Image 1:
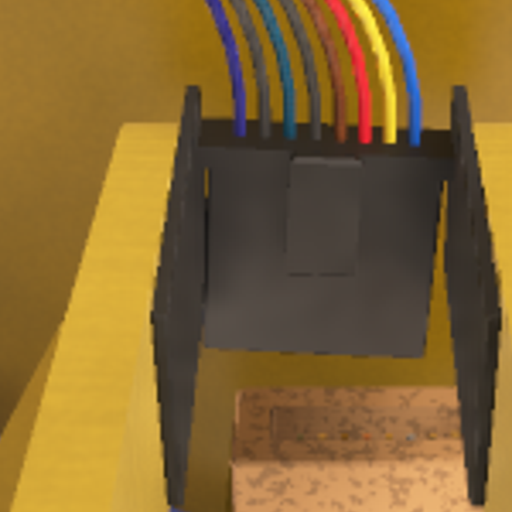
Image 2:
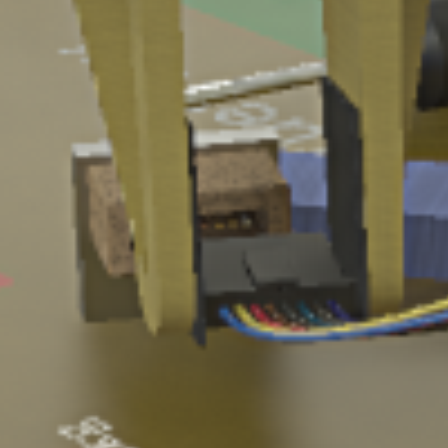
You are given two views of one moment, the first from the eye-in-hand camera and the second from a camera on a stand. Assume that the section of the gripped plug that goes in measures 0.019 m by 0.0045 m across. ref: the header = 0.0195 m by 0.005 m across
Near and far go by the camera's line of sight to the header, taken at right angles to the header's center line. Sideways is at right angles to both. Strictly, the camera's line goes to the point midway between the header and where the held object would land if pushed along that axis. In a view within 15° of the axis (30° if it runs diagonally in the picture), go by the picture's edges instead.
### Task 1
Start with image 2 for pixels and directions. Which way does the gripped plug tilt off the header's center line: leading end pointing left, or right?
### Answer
Right
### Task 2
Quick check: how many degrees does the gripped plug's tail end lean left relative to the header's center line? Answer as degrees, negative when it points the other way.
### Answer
3
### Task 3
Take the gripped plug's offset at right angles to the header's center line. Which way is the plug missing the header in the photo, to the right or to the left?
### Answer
It's missing it to the right.
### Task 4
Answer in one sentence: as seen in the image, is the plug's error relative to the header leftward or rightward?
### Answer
Its error is rightward.
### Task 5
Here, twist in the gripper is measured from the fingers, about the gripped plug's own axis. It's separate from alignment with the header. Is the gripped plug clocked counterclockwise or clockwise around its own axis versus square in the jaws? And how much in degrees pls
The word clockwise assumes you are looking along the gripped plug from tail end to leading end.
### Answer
0°
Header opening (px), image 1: (378, 423)
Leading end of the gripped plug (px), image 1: (313, 340)
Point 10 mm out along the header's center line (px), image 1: (380, 332)
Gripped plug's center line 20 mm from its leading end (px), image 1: (327, 138)
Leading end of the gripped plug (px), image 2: (254, 251)
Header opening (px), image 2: (199, 231)
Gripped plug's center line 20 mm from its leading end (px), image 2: (277, 306)
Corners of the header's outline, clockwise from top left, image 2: (129, 221), (268, 208), (270, 241), (130, 254)
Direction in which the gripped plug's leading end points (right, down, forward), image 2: [0.03, -0.26, 0.96]
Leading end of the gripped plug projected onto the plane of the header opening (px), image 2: (240, 226)
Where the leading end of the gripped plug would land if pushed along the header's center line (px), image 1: (314, 424)
